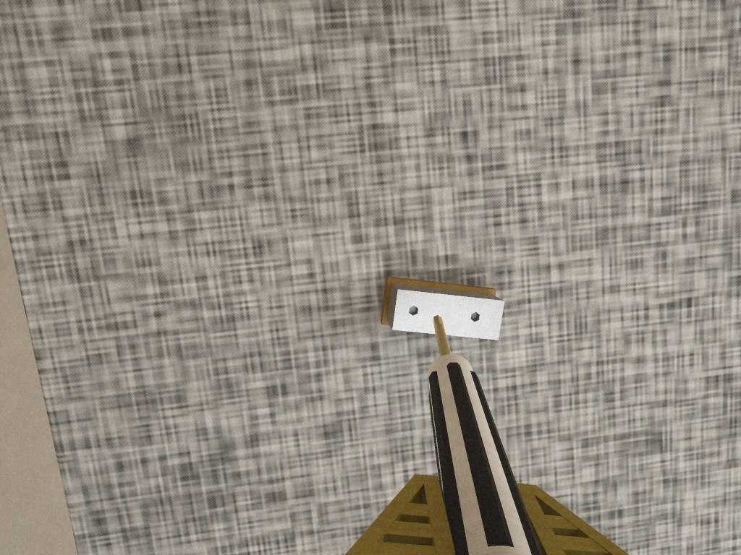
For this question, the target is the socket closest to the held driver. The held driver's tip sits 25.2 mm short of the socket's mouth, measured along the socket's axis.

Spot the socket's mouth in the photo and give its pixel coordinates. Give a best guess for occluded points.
(413, 310)
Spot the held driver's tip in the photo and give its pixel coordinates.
(437, 319)
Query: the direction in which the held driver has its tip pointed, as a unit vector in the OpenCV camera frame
[0.06, -0.23, 0.97]
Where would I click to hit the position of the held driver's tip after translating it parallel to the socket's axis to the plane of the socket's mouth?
(423, 305)
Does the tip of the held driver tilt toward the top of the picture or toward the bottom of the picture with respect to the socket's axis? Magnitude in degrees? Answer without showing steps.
Up, 5.0°
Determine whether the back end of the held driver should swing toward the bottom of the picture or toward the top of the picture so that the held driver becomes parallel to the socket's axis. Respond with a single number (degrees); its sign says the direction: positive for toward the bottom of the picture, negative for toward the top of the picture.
-5.0
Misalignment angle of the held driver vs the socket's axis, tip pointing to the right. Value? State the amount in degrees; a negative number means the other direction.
+9.1
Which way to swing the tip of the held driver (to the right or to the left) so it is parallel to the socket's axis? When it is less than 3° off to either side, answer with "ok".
Left
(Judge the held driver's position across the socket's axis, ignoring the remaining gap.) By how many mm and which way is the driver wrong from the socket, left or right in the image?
4.1 mm right
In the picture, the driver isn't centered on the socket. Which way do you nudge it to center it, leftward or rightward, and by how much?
Leftward, 4.1 mm
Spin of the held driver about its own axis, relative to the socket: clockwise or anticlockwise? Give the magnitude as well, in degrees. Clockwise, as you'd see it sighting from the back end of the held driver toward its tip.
Can't tell exactly from this view: probably between 25.0° clockwise and 5.0° anticlockwise. A closer look or another angle would help.
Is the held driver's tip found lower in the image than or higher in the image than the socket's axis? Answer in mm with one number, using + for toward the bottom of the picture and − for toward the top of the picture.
-2.2
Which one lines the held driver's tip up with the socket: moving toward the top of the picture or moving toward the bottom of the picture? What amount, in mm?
Down, 2.2 mm
